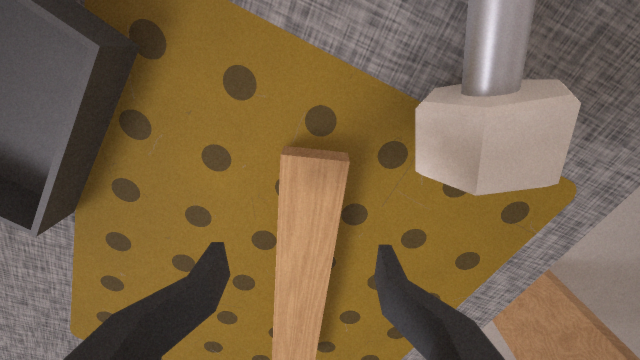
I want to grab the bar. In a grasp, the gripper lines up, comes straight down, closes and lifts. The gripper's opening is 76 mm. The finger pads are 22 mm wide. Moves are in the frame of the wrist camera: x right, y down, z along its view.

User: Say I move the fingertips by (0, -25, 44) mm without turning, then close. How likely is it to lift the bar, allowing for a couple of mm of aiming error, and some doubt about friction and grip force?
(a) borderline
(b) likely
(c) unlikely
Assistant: a
